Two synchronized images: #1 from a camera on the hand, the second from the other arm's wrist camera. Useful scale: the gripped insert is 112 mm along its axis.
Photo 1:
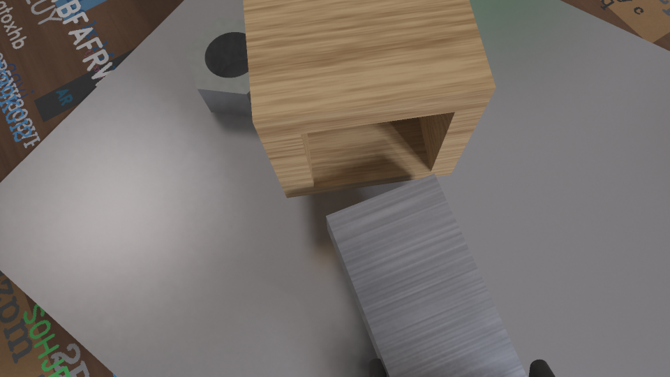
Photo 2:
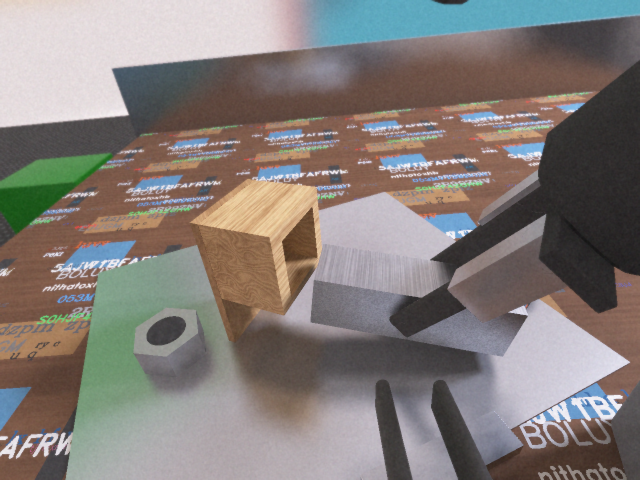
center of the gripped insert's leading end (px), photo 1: (375, 204)
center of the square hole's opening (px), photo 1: (374, 155)
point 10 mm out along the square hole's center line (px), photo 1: (380, 187)
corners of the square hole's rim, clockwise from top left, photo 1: (300, 134), (455, 111), (431, 171), (314, 188)
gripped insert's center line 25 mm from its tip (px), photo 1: (405, 276)
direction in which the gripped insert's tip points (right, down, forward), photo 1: [-0.37, -0.91, 0.19]
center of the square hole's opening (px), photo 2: (302, 250)
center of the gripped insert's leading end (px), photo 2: (316, 282)
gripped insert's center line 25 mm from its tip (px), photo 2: (357, 289)
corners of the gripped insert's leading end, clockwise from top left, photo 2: (323, 243), (319, 284), (310, 322), (313, 279)
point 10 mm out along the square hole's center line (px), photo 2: (317, 253)
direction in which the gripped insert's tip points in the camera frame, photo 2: [-0.98, -0.15, 0.10]
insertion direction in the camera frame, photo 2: [-0.91, -0.16, 0.38]
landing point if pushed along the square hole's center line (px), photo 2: (305, 279)
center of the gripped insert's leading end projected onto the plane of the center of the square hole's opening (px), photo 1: (371, 182)
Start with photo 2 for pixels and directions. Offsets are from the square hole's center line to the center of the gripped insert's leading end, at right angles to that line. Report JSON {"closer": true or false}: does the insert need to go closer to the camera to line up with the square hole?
{"closer": true}
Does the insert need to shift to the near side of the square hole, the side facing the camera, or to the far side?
near
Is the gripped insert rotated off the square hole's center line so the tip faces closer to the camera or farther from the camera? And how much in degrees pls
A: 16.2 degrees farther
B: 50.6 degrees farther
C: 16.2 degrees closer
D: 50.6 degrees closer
C
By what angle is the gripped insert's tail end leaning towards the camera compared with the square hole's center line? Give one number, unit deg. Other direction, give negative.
-16.2
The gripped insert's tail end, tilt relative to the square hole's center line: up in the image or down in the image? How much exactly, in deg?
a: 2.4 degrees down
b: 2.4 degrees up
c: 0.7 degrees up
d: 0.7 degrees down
b
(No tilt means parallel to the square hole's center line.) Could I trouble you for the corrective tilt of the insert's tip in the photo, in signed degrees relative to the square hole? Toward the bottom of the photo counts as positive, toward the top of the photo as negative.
-2.4°
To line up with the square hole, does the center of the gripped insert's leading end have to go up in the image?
yes
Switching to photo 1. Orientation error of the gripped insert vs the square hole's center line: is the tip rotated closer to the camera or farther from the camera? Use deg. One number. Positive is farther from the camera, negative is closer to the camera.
-10.4
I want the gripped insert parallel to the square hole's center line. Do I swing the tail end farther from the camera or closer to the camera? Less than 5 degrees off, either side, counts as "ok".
closer
